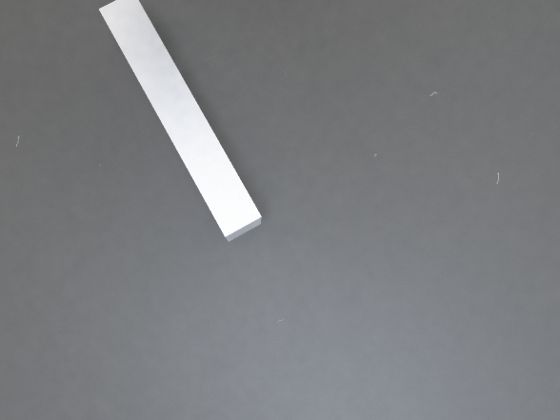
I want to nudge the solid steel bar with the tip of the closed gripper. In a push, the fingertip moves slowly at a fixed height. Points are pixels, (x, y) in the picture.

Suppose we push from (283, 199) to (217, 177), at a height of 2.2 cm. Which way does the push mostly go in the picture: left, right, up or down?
left

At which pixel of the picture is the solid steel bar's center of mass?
(182, 119)

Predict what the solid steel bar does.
It slides, and turns clockwise by about 10° (seen from above).
